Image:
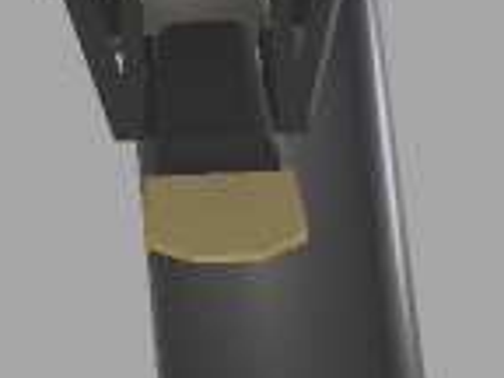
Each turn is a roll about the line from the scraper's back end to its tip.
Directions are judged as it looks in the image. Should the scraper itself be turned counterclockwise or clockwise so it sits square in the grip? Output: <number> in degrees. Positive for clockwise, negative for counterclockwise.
0
